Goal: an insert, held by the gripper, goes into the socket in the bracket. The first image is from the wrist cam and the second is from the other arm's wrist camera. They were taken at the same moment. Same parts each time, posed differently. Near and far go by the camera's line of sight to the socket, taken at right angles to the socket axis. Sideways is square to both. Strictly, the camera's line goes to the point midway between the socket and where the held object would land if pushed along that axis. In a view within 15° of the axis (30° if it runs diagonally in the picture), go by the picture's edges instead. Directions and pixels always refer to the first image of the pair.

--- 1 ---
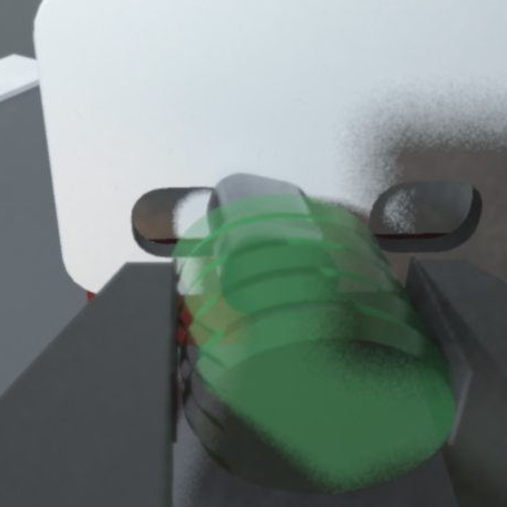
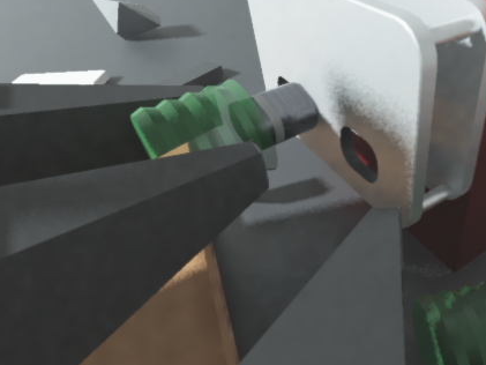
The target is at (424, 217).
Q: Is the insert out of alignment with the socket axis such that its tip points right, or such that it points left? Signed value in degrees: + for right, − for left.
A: -3
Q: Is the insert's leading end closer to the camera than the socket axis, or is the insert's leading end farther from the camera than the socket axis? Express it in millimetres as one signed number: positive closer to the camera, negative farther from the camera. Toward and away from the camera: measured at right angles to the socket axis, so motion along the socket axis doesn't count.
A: +17
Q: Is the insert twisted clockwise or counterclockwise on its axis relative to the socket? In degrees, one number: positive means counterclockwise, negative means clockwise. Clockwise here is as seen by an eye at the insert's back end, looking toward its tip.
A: -16
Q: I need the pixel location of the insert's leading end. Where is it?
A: (254, 206)
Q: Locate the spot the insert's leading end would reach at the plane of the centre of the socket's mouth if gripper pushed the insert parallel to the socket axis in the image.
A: (254, 204)

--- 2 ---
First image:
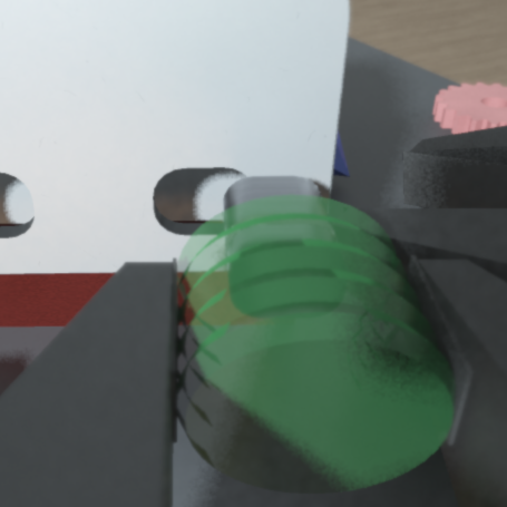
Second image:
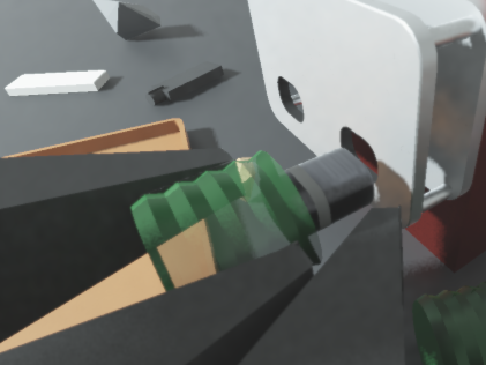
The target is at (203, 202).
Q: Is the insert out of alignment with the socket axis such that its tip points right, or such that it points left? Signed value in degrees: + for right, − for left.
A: +1
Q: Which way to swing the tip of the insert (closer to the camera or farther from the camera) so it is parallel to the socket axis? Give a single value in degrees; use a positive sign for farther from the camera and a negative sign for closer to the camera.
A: 0
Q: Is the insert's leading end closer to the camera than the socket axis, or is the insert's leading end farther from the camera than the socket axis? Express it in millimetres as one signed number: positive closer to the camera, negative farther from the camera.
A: +3
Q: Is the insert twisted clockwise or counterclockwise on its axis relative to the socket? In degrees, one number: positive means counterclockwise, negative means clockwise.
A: 0
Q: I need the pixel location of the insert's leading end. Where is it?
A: (270, 205)
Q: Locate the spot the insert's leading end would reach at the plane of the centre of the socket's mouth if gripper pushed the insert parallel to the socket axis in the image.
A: (265, 181)

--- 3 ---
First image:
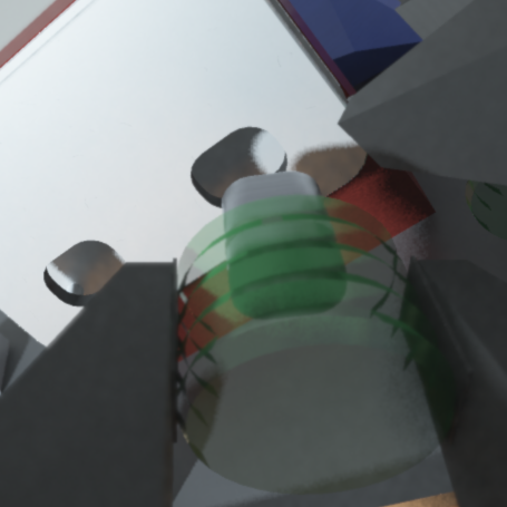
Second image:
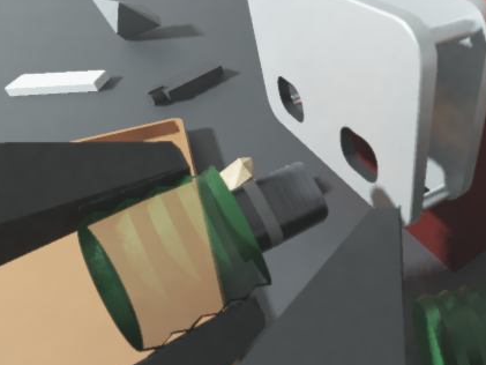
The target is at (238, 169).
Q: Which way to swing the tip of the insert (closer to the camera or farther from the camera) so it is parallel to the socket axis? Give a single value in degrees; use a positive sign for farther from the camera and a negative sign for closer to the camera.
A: +1
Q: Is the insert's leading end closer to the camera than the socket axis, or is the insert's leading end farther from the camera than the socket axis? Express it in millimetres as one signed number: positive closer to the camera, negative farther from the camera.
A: +3
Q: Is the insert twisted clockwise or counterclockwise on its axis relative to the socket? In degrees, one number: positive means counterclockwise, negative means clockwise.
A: -30
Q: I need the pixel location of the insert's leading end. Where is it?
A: (270, 203)
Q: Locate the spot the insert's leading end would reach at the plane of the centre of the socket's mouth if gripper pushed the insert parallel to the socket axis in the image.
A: (260, 154)

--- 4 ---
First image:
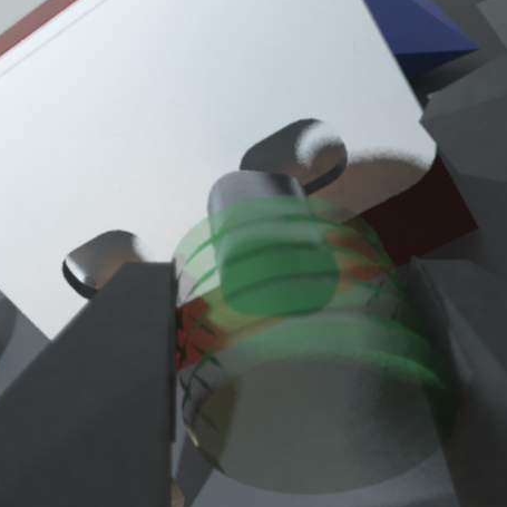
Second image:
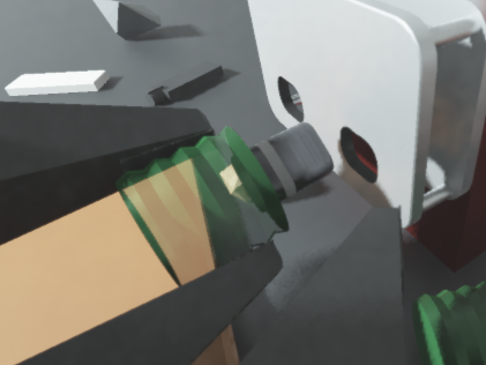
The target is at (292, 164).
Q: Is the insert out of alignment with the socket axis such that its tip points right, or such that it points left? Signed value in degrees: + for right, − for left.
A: -4
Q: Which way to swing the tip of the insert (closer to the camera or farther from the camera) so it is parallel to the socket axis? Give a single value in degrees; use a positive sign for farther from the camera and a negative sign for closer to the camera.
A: +3
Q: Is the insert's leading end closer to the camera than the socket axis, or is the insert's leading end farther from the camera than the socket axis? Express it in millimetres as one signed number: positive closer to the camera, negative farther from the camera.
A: 0
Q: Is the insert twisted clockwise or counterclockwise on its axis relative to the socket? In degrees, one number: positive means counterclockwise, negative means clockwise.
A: -41
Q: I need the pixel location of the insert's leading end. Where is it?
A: (255, 201)
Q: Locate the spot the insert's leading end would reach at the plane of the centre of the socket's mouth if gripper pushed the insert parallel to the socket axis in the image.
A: (250, 176)

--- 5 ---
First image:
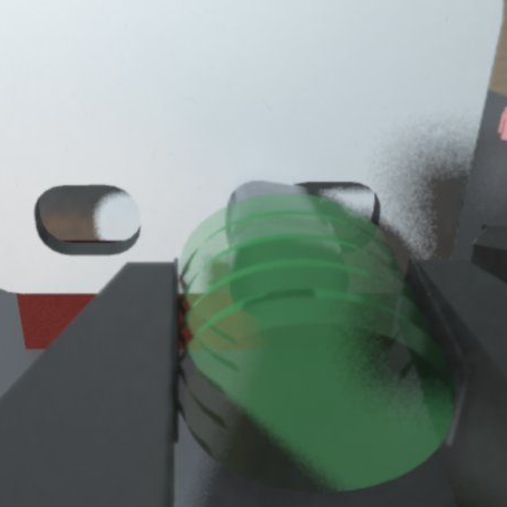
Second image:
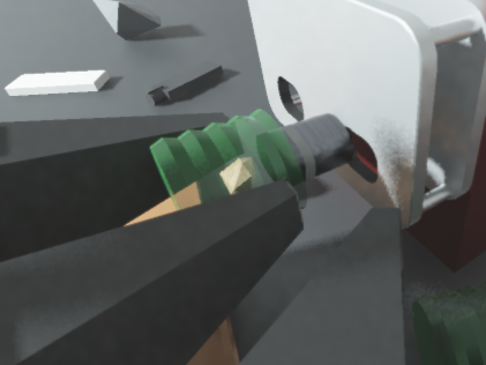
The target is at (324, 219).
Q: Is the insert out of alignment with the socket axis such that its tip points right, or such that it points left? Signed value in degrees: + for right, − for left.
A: 0
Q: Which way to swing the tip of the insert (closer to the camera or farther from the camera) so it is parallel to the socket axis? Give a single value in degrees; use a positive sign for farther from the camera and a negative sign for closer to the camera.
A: -2
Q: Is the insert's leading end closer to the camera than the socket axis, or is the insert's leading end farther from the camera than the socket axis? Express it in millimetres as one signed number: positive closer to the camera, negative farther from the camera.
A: +5
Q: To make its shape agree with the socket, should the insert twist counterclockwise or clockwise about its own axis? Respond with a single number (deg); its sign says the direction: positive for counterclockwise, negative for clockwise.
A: +10
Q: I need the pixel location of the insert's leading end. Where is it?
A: (273, 213)
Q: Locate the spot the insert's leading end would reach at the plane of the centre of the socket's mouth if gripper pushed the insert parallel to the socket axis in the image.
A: (273, 211)
